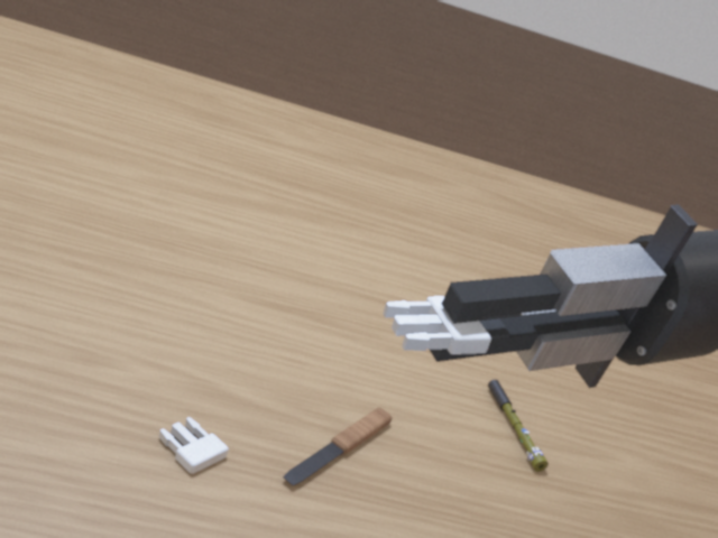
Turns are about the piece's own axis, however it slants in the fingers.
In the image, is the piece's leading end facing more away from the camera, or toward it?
Toward
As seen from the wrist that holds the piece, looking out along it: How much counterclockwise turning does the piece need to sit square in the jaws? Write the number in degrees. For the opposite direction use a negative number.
9
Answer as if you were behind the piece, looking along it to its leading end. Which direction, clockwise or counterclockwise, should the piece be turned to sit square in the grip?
Counterclockwise
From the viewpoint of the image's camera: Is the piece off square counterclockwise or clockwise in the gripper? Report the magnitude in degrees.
Counterclockwise, 9°
